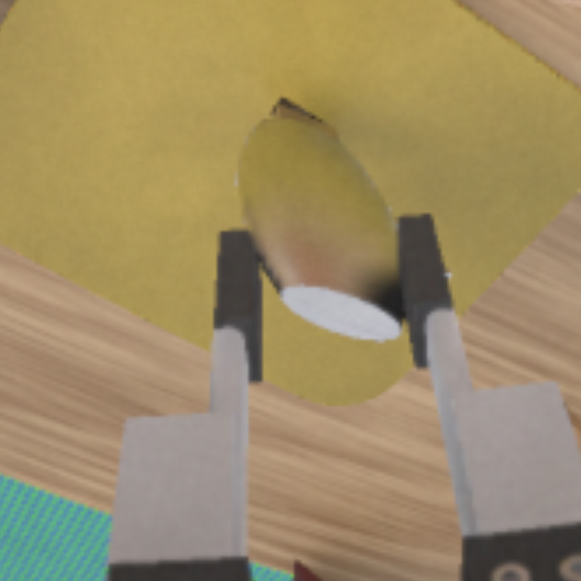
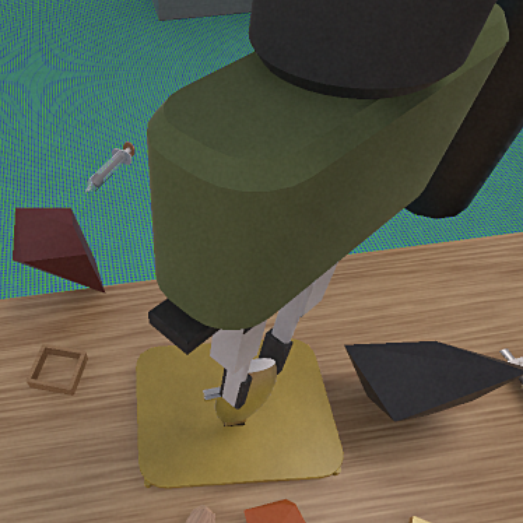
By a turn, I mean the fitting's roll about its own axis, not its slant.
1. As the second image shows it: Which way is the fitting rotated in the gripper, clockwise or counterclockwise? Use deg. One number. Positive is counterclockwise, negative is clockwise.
-31
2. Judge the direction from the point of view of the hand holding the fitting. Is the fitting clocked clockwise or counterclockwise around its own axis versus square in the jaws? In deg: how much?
clockwise, 31°
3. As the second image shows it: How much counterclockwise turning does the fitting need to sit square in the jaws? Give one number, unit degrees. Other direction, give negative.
31
